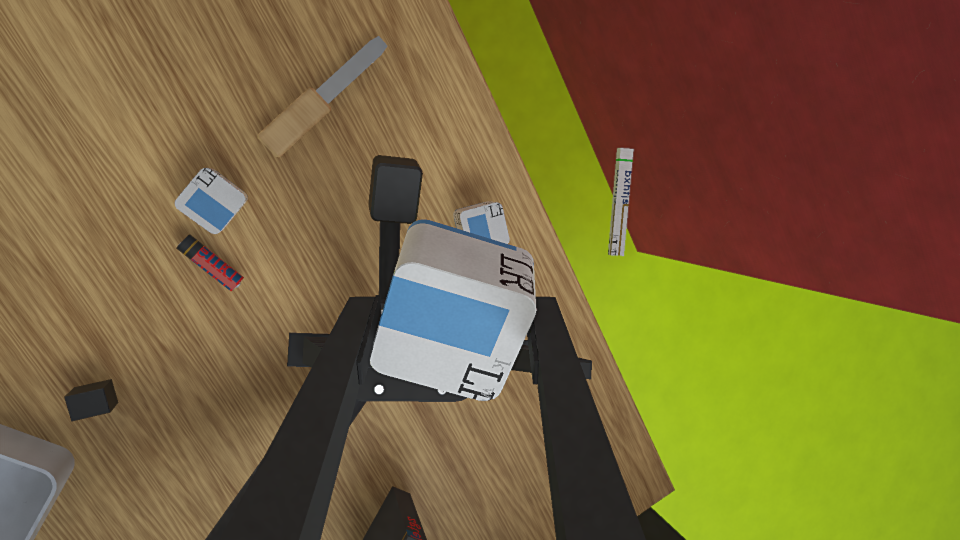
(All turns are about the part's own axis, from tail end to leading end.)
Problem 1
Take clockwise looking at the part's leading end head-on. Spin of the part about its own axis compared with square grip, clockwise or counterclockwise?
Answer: Counterclockwise
